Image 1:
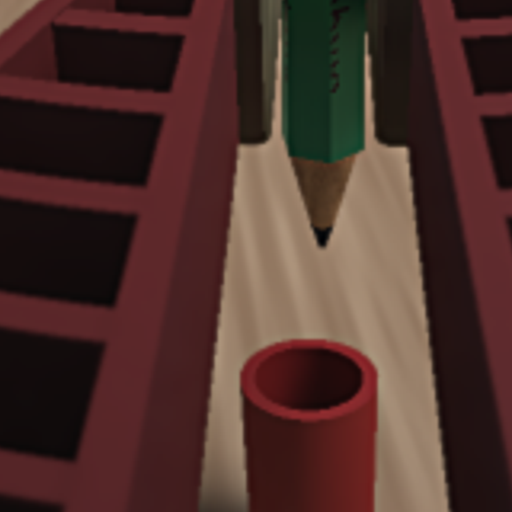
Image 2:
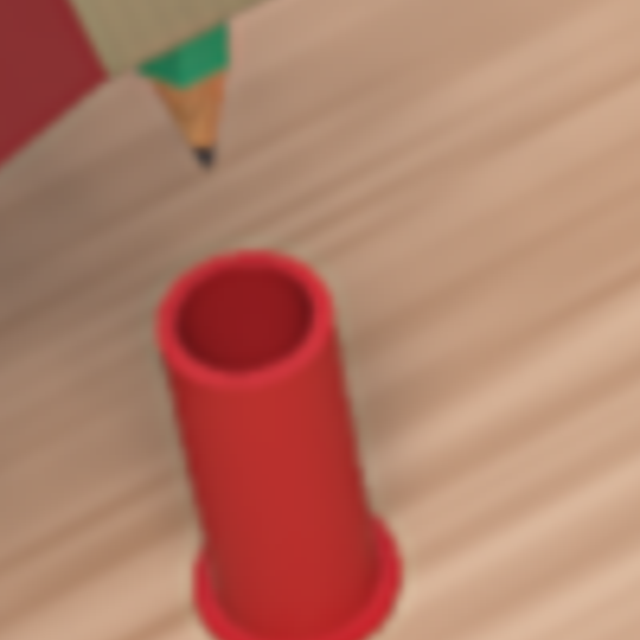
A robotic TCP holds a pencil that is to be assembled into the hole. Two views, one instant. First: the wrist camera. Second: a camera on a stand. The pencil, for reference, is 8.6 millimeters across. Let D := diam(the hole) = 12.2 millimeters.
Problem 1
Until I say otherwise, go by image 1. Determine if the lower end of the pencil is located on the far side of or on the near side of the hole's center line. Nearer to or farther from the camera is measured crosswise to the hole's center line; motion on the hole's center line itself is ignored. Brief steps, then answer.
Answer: Image 1: leading end at [322, 246], hole at [309, 377]
Image 2: leading end at [207, 164], hole at [244, 318]
Let g be the gap along the axis, d the offset away from image 1's camera, and s the offset to the right in image 1
s ≈ 1.5 mm
In image 1 it looks 15.1 mm out along the axis: 0.72 g + 0.69 d - 0.01 s = 15.1
In image 2 it looks -0.5 mm across the axis (right is positive): 0.97 d + 0.22 s = -0.5
Solving: g = 21.8 mm, d = -0.9 mm
Final answer: Near side

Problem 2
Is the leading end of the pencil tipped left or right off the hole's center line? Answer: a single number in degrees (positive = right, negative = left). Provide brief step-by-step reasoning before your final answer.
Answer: Leading end at [322, 246]
30 mm back along its center line: [323, 3]
If it were straight, that would be at [322, 3]
The difference has a component of 0.8 px right
At about 10.5 px/mm, that's 0.8 / 10.5 = 0.1 mm
Its tail end leans asin(0.1 / 30) = 0° that way
Final answer: 0
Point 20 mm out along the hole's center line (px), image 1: [307, 254]
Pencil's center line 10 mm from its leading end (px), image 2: [190, 82]
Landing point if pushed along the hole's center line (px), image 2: [241, 334]
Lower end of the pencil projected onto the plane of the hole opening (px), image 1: [322, 382]
